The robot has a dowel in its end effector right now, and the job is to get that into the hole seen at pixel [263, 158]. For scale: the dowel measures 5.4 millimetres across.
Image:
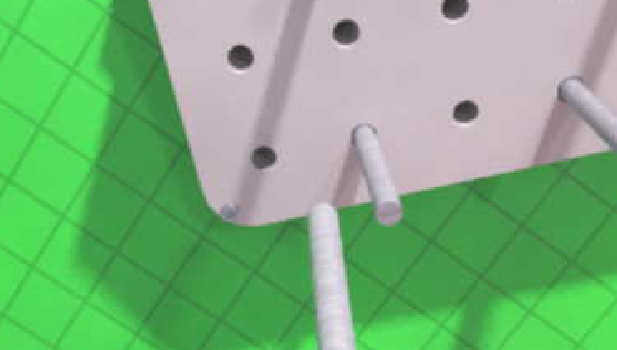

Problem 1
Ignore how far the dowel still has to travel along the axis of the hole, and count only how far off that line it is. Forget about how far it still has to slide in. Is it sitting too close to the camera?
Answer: Yes
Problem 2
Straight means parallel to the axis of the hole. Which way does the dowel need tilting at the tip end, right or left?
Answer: Left
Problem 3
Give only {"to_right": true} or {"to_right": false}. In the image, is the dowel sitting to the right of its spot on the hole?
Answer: {"to_right": true}
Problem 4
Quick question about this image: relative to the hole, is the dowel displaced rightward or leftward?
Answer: It's displaced rightward.
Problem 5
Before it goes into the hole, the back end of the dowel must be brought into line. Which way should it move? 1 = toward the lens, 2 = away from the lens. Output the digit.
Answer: 1
